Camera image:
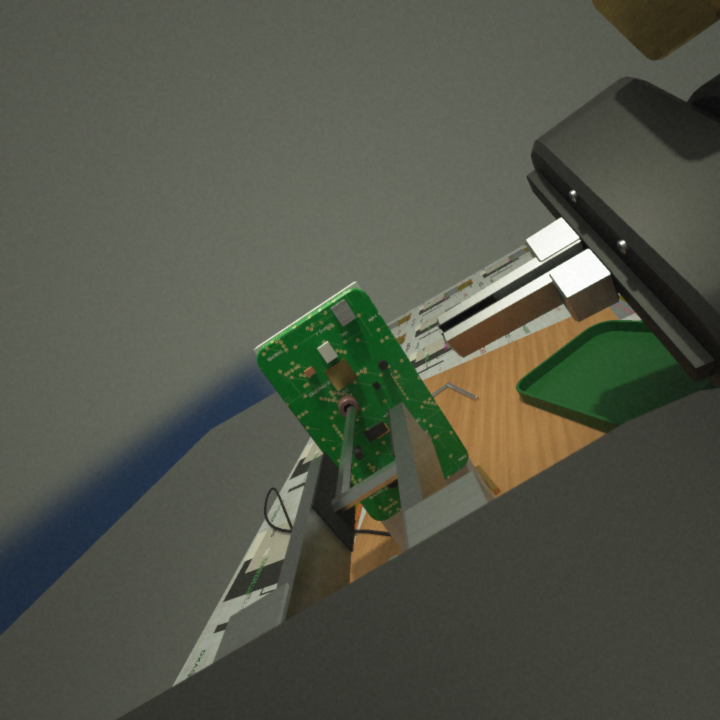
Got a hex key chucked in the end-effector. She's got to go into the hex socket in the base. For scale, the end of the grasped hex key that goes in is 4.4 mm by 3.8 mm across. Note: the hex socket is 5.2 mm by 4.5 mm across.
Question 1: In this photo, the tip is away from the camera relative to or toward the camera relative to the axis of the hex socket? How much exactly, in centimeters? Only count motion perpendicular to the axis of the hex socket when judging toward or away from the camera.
0.0 cm
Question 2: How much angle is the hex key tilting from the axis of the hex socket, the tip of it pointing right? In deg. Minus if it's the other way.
10
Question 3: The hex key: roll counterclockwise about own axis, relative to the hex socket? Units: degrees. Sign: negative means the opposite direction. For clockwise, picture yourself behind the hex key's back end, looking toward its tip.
3
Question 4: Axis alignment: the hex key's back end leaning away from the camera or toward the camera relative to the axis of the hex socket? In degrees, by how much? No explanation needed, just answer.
3 deg away
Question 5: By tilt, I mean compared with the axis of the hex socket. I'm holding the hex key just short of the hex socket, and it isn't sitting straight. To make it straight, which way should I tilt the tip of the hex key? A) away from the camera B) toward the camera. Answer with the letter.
A
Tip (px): (351, 410)
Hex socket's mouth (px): (349, 408)
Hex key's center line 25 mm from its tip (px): (349, 436)
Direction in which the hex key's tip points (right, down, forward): [0.00, -0.27, 0.96]
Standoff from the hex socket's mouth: 0.1 cm
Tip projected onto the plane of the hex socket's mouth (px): (351, 408)
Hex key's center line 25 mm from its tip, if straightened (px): (358, 430)
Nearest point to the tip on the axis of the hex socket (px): (349, 409)
